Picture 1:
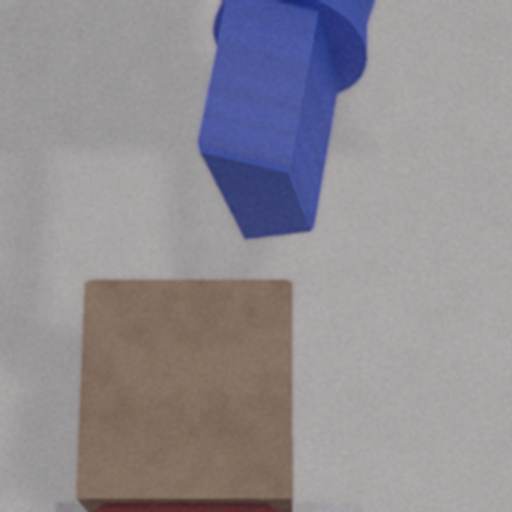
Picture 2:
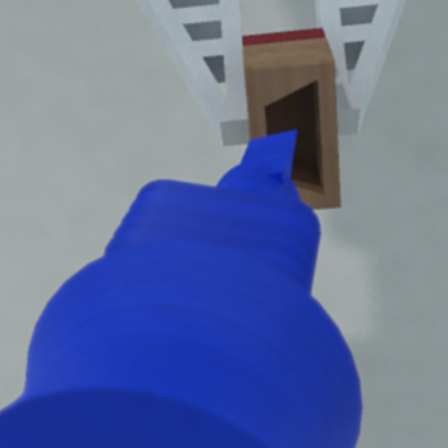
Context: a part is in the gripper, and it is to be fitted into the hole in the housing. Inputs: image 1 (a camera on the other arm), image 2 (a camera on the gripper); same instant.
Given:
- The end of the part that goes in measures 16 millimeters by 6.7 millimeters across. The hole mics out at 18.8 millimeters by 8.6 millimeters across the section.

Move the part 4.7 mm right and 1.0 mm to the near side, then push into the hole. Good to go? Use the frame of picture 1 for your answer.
No. That move goes the wrong way. Swing the part's tail end 9.5° left, pivoting on its tip. Twist it 11.5° counterclockwise, as seen from its tail end. Move the part 4.7 mm left and 1.0 mm to the near side. Then push it straight in.
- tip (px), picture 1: (261,201)
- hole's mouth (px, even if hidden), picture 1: (200,333)
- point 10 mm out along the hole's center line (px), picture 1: (202,212)
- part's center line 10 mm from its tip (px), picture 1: (282,91)
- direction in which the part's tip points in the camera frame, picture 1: [-0.16, 0.95, -0.26]
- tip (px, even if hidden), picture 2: (268,175)
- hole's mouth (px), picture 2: (294,141)
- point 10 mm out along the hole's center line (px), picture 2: (298,161)
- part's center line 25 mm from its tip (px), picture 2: (243,247)
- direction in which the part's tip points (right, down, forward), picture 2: [0.17, -0.53, 0.83]
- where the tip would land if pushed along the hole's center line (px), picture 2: (265,151)
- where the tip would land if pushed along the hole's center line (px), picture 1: (261,338)
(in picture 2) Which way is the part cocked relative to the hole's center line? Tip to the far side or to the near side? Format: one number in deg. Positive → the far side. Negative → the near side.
-0.7
